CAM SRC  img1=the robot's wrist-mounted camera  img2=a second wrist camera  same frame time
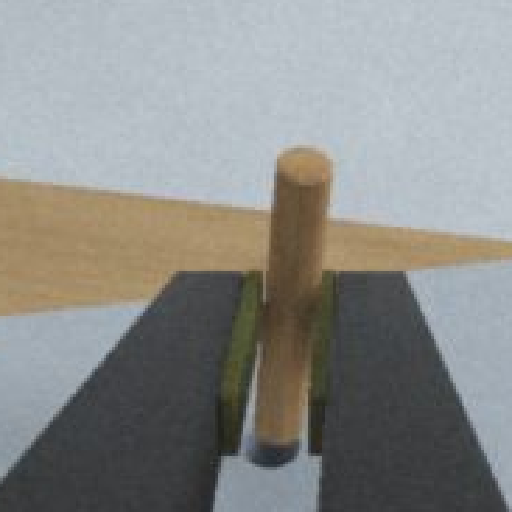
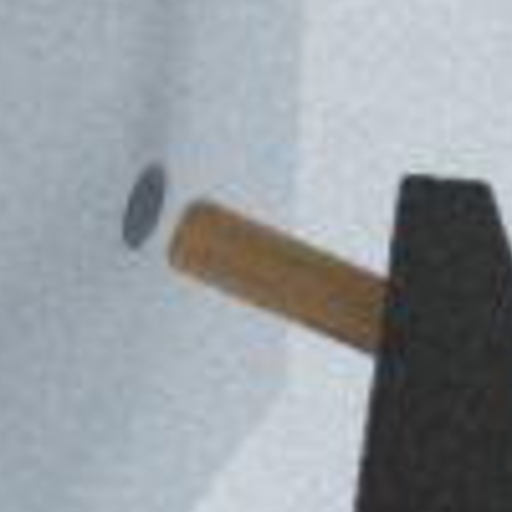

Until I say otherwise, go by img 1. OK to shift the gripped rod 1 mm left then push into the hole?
No. Tilt the gripped rod's rear end 6° left, pivoting on its leading end. Then make that move, and slide it straight in.
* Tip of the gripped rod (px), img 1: [277, 427]
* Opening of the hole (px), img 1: [271, 445]
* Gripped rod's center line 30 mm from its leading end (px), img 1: [300, 208]
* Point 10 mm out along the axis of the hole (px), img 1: [267, 380]
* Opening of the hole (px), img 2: [145, 205]
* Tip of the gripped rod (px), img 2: [183, 231]
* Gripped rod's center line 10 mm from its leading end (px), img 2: [318, 290]
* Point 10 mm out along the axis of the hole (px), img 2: [280, 251]
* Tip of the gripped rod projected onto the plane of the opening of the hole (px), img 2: [142, 217]
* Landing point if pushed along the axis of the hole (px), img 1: [279, 447]
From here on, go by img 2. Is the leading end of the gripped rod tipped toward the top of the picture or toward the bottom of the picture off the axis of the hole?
Up
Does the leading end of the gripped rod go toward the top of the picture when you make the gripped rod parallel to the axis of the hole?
No
